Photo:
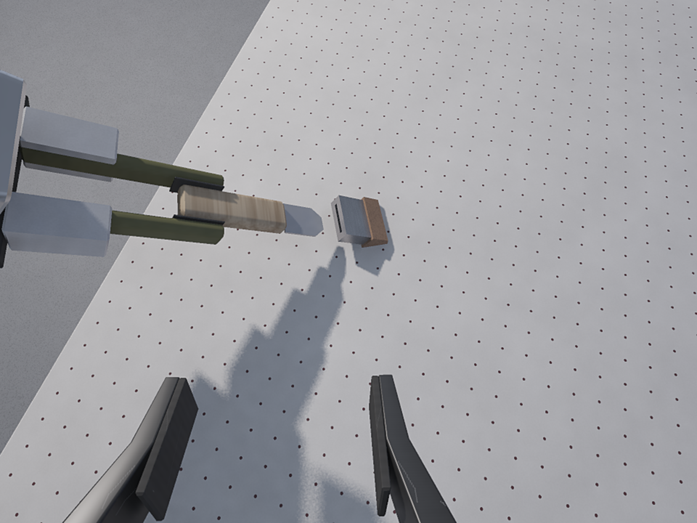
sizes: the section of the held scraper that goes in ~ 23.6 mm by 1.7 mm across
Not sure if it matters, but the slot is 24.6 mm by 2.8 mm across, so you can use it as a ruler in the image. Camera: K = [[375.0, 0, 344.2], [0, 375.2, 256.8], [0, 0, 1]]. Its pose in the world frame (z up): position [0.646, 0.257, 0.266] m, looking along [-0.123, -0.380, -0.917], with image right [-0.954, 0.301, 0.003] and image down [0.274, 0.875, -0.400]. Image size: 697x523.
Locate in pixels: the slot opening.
[338, 218]

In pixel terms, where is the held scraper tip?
[322, 223]

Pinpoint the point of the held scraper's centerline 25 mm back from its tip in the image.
[292, 219]

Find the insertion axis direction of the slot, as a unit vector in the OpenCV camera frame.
[0.83, 0.08, 0.55]

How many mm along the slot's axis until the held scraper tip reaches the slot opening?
10 mm

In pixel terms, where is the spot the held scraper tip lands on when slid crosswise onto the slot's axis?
[327, 216]

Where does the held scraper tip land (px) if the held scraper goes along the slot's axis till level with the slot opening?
[333, 225]

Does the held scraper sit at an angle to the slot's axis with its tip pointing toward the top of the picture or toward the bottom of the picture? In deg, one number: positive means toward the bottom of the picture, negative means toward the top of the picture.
0

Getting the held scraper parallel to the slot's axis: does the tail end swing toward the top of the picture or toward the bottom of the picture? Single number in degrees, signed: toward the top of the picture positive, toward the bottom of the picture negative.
0

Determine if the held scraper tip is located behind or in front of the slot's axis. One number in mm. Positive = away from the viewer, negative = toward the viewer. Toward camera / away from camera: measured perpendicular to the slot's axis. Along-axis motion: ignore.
+6

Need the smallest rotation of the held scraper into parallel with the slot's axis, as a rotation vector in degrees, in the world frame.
[1, 1, -1]

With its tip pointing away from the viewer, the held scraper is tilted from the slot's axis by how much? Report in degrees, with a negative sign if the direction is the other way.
+1

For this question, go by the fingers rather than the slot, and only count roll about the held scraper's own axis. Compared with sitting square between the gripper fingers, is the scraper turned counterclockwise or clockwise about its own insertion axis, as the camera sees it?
Counterclockwise

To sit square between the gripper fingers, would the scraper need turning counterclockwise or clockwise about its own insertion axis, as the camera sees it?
Clockwise

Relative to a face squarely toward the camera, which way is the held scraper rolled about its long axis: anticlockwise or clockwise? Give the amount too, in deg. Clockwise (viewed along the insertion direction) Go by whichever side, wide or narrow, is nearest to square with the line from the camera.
33° anticlockwise

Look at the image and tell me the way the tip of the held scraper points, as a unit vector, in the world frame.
[-0.83, 0.10, -0.55]

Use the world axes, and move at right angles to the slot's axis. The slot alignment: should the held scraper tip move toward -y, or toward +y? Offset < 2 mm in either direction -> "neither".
neither
